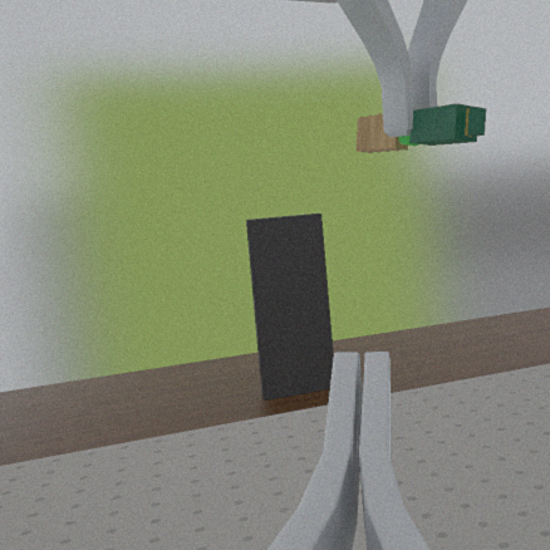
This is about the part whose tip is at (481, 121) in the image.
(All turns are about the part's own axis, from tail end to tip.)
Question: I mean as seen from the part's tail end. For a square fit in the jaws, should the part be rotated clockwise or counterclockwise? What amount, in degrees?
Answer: clockwise, 9°

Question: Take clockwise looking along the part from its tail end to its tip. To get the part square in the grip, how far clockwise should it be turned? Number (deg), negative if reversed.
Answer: 9

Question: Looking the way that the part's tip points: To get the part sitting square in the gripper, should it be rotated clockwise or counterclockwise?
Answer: clockwise

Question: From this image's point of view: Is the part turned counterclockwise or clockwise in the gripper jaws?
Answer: clockwise
